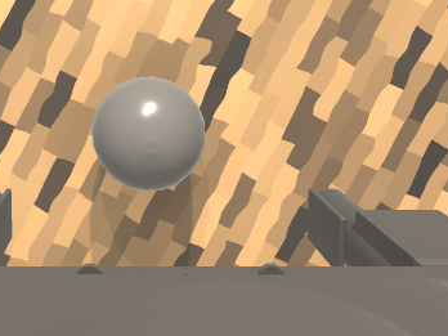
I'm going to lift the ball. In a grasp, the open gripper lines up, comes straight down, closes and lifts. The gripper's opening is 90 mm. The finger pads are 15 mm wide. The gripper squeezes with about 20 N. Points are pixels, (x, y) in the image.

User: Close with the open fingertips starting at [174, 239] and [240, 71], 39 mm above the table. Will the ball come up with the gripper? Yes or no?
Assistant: No
